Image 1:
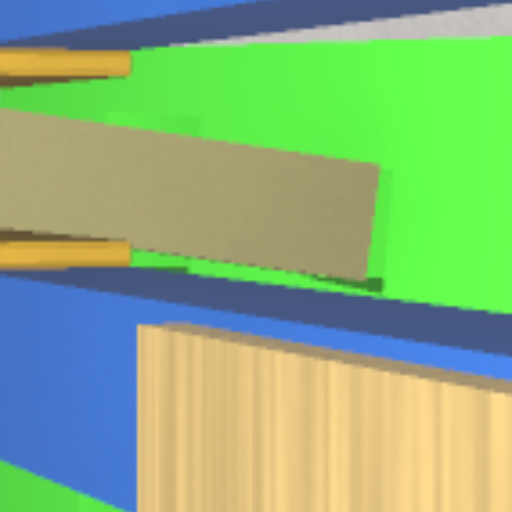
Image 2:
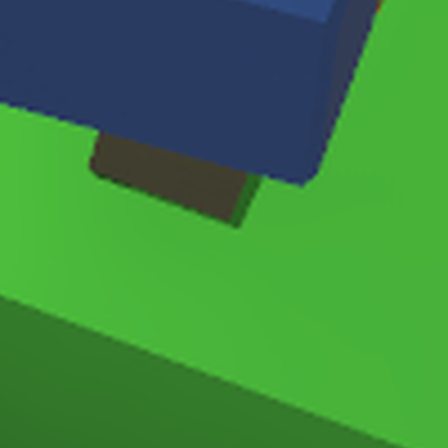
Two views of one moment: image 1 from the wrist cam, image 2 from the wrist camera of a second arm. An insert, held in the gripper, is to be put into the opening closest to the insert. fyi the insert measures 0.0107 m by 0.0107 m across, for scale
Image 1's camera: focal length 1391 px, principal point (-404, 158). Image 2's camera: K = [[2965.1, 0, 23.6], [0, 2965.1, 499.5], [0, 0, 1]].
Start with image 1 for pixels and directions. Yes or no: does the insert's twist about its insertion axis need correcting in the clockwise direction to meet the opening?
Yes
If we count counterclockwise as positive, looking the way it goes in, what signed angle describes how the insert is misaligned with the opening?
4°
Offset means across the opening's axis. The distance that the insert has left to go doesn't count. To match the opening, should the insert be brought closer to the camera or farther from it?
Farther
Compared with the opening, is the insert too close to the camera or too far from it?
Too close
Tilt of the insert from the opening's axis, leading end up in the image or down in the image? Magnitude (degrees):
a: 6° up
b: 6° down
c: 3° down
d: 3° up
b
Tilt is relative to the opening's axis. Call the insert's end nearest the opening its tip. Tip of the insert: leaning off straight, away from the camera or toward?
Toward
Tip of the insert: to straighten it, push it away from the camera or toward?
Away
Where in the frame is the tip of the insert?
(337, 220)
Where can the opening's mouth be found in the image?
(343, 225)
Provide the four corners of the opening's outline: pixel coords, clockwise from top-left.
(307, 162), (392, 170), (382, 294), (298, 276)
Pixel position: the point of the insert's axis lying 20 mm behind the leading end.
(134, 191)
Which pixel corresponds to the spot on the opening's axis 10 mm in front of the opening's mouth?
(249, 222)
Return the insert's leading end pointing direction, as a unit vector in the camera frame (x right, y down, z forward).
[0.99, 0.14, 0.07]
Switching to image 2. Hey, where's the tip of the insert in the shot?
(182, 132)
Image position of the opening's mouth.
(193, 141)
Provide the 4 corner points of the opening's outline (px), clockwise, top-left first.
(149, 56), (294, 109), (239, 229), (90, 174)
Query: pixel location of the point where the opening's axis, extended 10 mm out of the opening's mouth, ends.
(206, 58)
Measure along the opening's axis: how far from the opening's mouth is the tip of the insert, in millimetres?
1.3 mm
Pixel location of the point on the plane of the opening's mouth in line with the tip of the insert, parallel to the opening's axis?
(180, 143)
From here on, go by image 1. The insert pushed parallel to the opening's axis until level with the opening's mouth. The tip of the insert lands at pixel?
(349, 221)
